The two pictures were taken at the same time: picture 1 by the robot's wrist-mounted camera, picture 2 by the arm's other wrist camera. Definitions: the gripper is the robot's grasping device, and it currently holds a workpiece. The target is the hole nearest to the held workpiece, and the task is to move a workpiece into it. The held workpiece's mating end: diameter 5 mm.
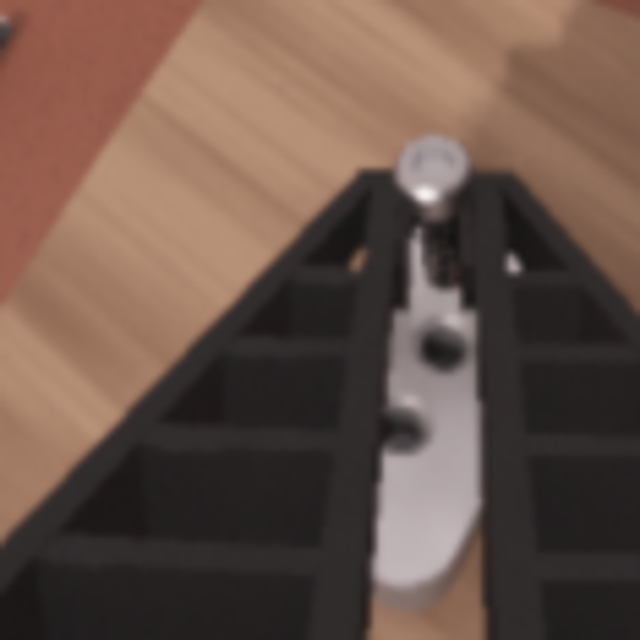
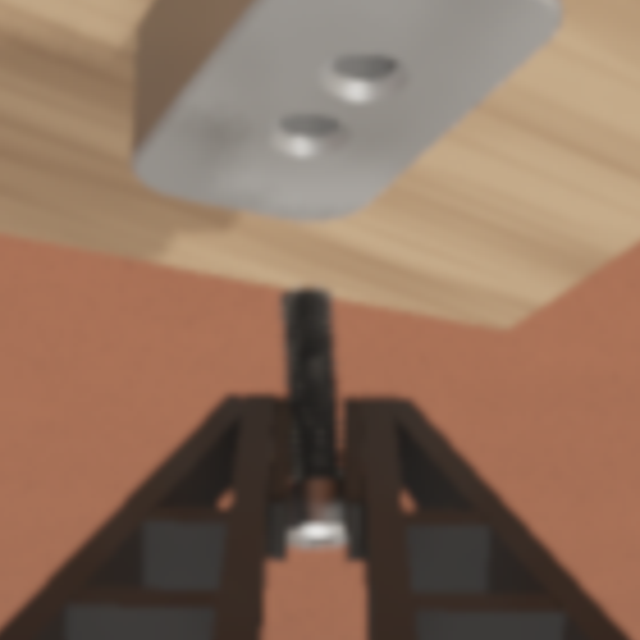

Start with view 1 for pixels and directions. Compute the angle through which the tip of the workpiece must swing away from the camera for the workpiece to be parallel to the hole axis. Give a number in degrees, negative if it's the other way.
6
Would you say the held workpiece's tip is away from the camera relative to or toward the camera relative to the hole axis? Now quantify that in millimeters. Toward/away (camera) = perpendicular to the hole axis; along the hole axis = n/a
Away, 2.9 mm
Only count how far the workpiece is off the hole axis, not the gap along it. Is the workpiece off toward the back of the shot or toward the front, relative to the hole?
Toward the back
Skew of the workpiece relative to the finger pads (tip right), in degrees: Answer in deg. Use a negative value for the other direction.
4
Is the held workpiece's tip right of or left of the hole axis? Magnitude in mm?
0.0 mm
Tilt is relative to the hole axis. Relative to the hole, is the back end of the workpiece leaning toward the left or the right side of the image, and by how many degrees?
Toward the left side, 4 degrees
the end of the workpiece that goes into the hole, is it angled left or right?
right
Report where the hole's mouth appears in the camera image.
(444,343)
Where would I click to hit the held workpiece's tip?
(446,274)
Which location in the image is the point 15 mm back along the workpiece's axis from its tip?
(437,203)
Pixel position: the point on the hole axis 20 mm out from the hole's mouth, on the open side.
(446,278)
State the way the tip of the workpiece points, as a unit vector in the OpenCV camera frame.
[0.08, 0.60, 0.80]
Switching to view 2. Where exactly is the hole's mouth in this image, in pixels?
(308,135)
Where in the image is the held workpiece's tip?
(305,293)
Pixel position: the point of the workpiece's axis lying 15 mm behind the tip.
(316,456)
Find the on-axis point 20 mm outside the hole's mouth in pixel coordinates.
(305,338)
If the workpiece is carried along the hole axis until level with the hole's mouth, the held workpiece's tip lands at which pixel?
(307,149)
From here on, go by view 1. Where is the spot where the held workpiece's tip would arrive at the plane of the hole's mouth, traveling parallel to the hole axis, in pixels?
(444,322)
